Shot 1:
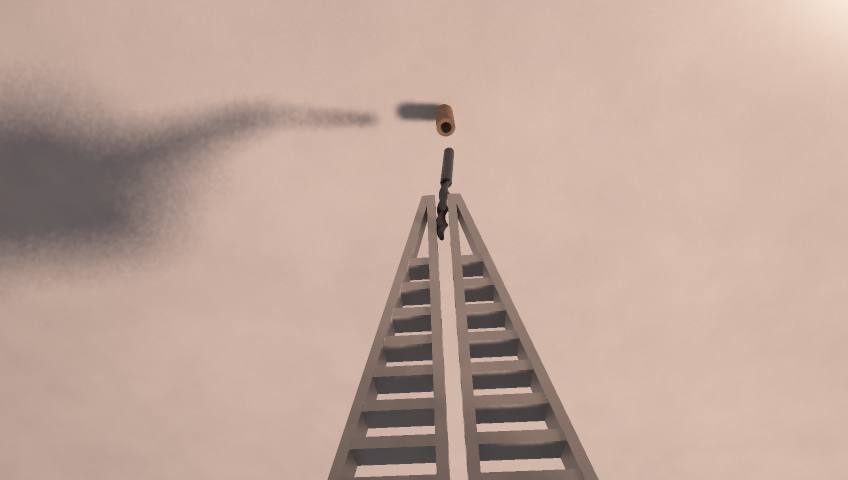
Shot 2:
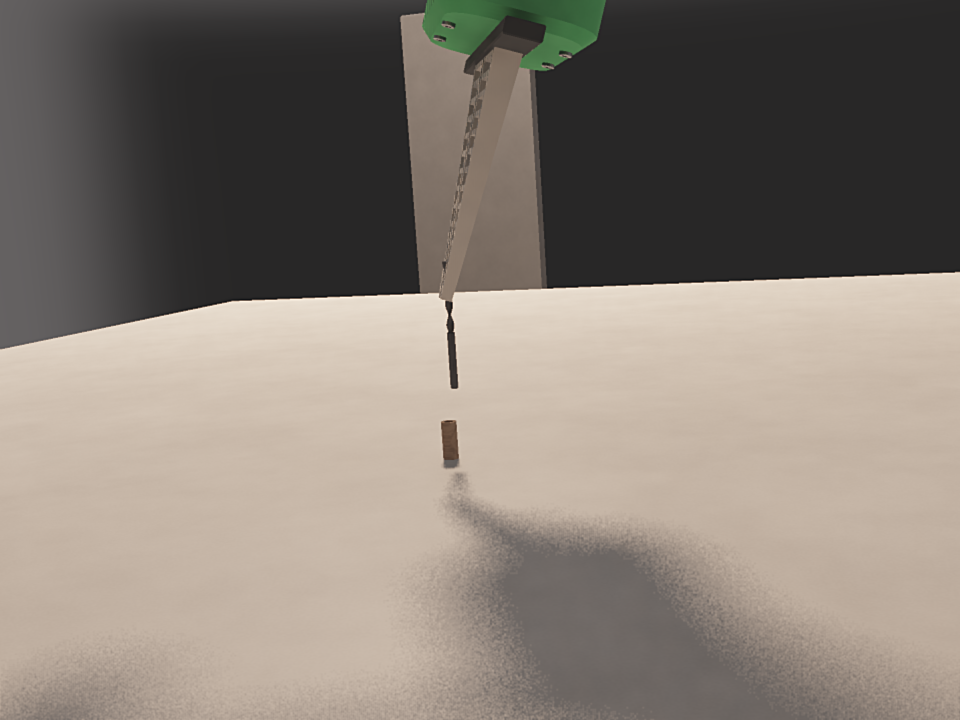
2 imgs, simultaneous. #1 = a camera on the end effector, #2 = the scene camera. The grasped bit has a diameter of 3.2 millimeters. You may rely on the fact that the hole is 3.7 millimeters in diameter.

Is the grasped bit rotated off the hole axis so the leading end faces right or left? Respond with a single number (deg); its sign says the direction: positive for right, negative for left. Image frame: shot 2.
0
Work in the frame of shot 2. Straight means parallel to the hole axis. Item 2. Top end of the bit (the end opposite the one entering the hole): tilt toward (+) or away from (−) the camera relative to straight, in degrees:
5°
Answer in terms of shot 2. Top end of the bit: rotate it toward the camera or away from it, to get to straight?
Away
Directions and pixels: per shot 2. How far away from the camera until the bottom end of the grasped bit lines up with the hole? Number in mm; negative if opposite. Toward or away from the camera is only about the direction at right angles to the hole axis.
-1
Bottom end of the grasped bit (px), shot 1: [449, 151]
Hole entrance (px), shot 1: [445, 127]
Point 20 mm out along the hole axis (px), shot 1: [448, 150]
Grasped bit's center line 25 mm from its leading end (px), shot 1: [445, 187]
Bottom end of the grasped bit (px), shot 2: [454, 388]
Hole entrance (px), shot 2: [448, 421]
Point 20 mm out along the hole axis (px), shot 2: [445, 371]
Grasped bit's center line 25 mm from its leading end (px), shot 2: [450, 326]
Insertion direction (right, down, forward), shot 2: [0.06, 0.99, 0.14]
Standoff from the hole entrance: 13 mm
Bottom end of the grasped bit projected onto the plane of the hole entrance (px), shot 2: [456, 420]
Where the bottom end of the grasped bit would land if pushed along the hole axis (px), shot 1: [447, 136]
